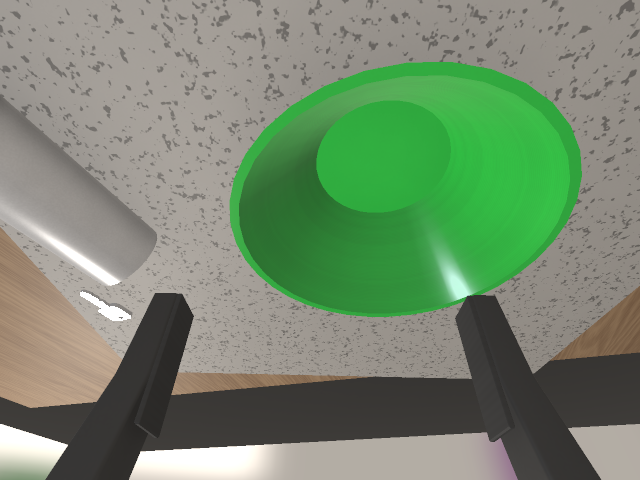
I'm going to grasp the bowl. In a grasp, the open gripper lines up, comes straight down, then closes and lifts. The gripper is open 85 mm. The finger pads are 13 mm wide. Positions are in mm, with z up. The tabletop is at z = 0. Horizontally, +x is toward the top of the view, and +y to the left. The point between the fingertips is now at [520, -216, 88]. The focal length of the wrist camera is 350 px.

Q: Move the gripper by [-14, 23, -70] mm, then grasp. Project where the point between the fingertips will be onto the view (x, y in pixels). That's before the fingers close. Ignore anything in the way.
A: [276, 195]

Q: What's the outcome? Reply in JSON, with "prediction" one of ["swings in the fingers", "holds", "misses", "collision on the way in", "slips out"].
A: {"prediction": "swings in the fingers"}
